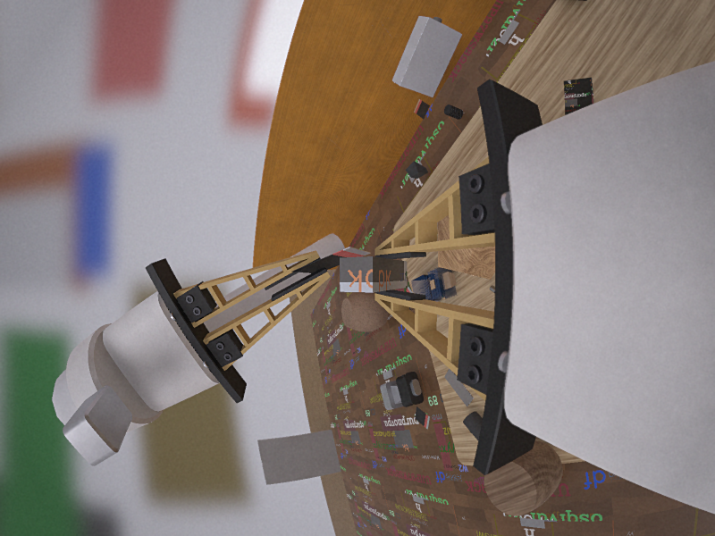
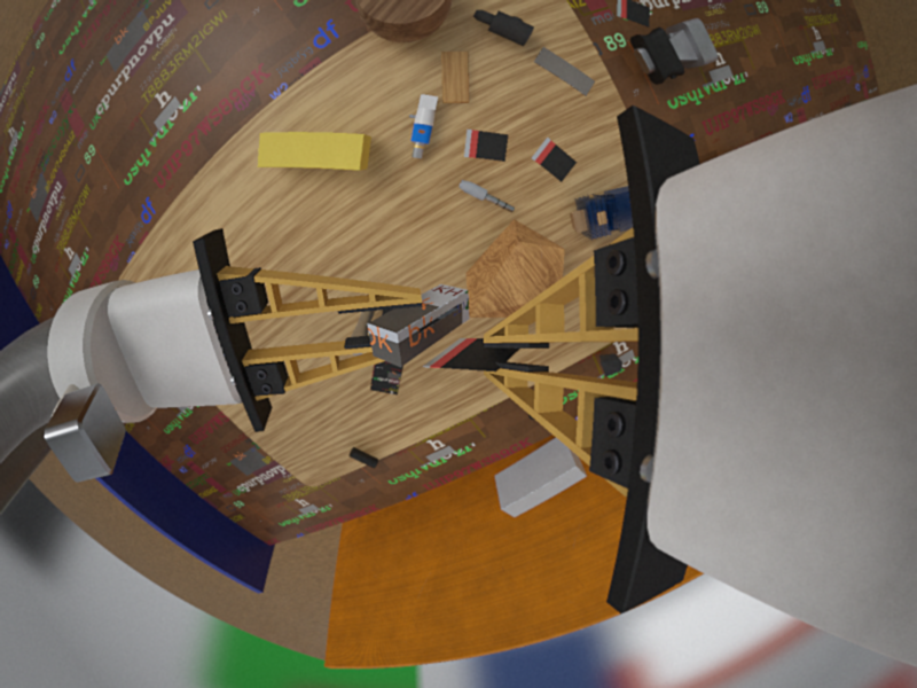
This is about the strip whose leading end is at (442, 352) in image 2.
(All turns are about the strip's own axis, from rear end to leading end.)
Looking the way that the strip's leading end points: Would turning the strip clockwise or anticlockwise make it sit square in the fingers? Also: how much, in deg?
clockwise, 28°
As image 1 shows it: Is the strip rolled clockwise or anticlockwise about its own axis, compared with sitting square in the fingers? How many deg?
clockwise, 28°
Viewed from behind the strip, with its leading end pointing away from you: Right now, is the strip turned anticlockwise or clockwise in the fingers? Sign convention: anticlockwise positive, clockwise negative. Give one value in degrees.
28
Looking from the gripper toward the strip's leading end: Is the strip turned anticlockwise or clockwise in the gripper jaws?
anticlockwise
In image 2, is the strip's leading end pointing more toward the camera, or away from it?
away
